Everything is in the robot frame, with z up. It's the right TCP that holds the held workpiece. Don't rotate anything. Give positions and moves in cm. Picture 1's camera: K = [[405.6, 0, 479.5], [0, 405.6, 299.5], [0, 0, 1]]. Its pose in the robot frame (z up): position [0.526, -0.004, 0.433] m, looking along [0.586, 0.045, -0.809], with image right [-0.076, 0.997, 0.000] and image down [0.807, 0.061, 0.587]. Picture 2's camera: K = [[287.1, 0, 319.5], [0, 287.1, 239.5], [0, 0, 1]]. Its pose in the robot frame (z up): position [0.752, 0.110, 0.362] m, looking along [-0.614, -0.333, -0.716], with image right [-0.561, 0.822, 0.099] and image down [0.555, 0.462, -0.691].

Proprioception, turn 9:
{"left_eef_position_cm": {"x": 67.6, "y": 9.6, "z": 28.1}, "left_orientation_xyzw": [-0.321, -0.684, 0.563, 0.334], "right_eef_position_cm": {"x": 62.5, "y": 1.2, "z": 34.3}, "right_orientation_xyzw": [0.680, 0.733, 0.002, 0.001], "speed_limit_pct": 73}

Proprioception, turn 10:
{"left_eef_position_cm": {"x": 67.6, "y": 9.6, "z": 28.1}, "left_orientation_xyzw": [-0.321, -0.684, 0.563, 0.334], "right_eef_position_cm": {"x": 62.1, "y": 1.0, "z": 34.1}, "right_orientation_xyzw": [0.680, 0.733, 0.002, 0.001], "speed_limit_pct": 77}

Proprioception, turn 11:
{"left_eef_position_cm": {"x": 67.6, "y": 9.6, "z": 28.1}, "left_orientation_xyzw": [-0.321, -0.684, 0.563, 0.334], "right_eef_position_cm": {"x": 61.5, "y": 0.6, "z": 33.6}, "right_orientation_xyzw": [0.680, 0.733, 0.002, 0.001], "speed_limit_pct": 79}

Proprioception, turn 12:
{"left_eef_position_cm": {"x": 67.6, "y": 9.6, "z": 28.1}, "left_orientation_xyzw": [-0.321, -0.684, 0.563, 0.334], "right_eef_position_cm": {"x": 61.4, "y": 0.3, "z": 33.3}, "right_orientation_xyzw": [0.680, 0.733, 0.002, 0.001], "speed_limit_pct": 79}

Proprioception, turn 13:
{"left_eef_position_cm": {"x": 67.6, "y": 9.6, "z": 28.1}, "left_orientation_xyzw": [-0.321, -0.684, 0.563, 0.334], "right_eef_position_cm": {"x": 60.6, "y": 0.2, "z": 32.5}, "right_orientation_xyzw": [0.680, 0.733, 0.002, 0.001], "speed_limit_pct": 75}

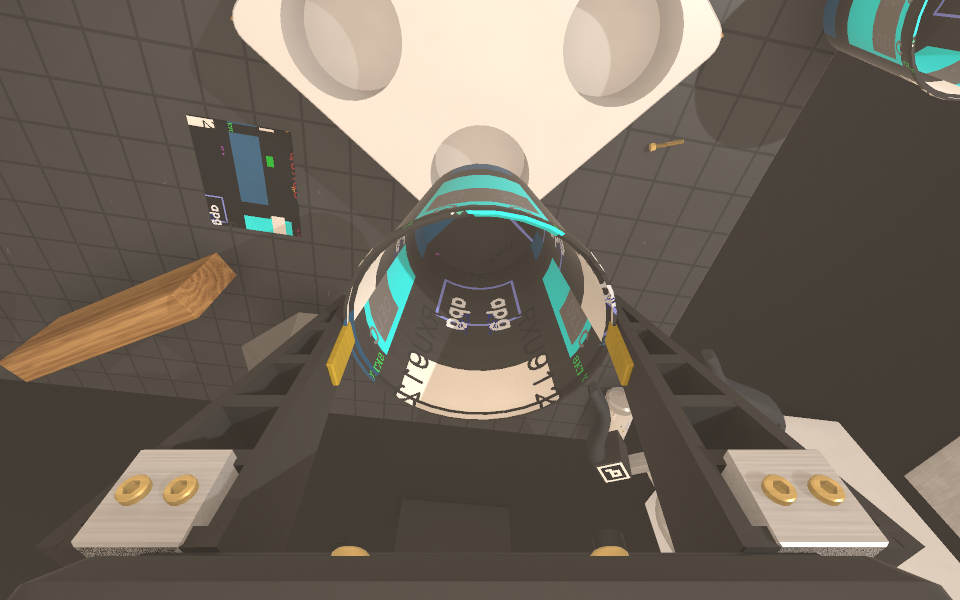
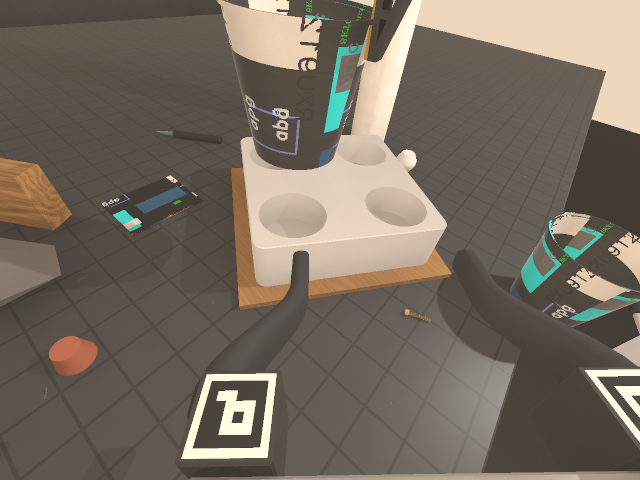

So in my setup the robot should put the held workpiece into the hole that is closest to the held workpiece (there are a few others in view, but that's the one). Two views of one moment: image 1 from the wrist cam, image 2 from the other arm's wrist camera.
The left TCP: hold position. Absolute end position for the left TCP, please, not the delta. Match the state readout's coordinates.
{"x": 67.6, "y": 9.6, "z": 28.1}
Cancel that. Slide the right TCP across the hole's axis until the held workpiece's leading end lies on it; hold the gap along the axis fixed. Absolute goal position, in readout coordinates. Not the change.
{"x": 60.6, "y": 0.2, "z": 32.5}
